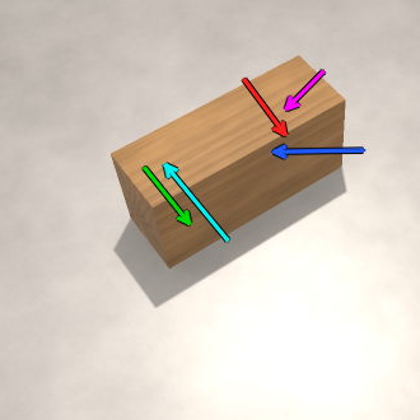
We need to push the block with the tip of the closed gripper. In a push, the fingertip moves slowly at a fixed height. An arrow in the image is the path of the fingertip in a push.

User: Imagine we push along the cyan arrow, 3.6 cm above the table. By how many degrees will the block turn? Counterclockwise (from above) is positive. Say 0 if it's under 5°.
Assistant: -41
